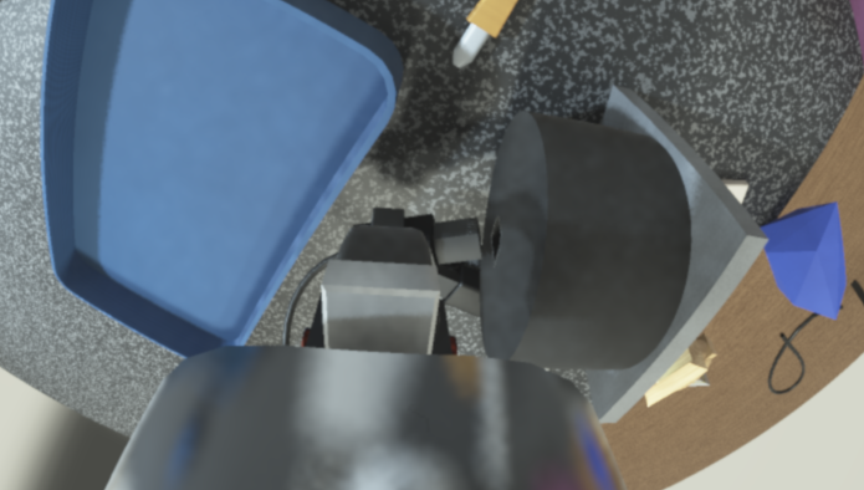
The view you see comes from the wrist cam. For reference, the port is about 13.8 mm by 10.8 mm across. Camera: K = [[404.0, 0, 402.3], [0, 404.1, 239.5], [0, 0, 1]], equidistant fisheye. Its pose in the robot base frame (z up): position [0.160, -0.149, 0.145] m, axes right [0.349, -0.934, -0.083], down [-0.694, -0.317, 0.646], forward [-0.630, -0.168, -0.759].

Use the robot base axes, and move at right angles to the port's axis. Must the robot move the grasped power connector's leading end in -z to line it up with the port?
No

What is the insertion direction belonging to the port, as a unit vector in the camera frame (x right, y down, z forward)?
[0.99, 0.10, -0.02]

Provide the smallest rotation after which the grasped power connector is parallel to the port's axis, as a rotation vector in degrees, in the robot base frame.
[1, 0, -18]

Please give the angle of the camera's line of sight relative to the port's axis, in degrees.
78°

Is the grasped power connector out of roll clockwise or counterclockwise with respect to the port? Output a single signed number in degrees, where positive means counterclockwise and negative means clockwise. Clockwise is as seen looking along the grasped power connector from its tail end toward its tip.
-1

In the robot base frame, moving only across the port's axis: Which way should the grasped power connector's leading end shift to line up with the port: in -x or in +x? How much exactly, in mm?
+x, 2 mm

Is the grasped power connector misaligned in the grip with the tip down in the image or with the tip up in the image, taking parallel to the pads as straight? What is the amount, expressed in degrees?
Up, 16°

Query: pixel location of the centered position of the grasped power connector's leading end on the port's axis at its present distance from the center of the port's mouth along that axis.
(481, 236)

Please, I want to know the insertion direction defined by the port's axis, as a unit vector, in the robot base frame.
[0.29, -0.96, 0.00]

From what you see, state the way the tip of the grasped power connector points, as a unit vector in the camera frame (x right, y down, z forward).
[0.96, -0.13, -0.24]

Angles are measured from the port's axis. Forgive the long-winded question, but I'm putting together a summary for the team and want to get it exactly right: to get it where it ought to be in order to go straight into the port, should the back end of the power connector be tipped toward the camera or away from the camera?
Toward

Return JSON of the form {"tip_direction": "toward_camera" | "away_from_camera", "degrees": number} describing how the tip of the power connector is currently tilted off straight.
{"tip_direction": "toward_camera", "degrees": 13}

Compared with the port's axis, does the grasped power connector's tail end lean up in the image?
No

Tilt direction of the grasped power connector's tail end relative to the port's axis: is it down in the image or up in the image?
Down

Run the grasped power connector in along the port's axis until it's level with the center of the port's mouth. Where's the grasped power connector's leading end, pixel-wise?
(493, 237)

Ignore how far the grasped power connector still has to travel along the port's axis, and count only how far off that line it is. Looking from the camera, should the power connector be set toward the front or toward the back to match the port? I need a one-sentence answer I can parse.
It should be set toward the front.

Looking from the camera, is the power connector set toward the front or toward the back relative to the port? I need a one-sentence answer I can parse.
It is set toward the back.

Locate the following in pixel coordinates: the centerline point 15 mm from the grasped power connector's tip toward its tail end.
(438, 241)

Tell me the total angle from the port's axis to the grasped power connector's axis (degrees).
18°
